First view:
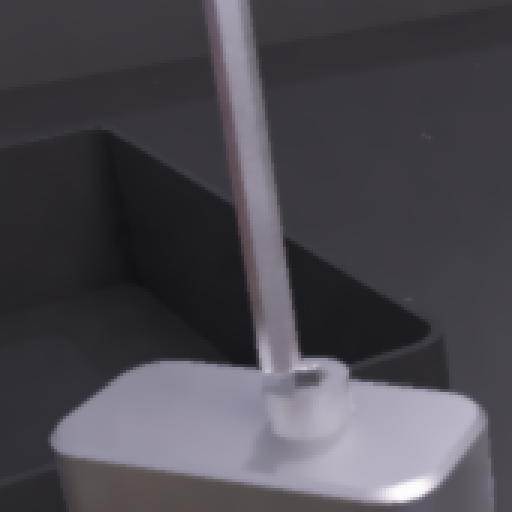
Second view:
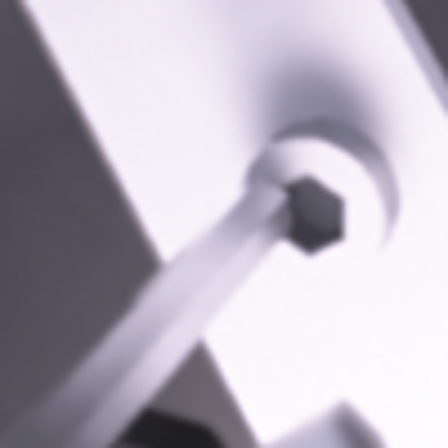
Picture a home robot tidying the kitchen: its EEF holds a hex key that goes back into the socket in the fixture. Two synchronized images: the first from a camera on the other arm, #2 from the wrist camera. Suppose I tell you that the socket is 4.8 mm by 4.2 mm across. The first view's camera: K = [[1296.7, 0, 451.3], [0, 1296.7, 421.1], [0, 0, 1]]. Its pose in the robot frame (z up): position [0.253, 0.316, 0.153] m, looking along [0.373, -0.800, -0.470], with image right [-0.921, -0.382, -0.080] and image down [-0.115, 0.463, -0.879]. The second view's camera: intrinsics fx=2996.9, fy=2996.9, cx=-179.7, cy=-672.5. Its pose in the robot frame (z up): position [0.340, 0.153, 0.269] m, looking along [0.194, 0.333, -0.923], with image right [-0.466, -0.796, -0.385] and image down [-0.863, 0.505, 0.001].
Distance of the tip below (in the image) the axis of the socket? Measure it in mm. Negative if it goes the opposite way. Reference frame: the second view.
-0.5
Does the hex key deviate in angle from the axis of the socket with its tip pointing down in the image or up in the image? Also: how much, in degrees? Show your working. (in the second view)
Tip at (262, 210)
30 mm back along its center line: (116, 373)
If it were straight, that would be at (109, 377)
The difference has a component of 5.0 px up in the image
At about 20.43 px/mm, that's 5.0 / 20.43 = 0.2 mm
Its back end leans asin(0.2 / 30) = 0° that way
Final answer: 0 degrees
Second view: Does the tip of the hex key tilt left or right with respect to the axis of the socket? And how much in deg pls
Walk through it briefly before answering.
Tip at (262, 210)
30 mm back along its center line: (116, 373)
If it were straight, that would be at (109, 377)
The difference has a component of 6.8 px right
At about 19.82 px/mm, that's 6.8 / 19.82 = 0.3 mm
Its back end leans asin(0.3 / 30) = 1° that way, so its tip points left
Final answer: 1 degree left
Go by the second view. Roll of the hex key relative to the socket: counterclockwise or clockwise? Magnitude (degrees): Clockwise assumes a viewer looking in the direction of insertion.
6 degrees counterclockwise
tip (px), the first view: (281, 368)
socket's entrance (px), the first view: (305, 377)
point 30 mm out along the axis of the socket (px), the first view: (261, 79)
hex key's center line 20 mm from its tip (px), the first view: (251, 173)
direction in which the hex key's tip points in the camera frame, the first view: [0.08, 0.89, 0.46]
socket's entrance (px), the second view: (308, 215)
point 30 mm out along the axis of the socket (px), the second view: (164, 382)
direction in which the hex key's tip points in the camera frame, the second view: [0.37, 0.01, 0.93]
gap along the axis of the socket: 1.7 mm
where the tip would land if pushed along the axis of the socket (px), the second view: (269, 202)
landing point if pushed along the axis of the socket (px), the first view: (283, 383)
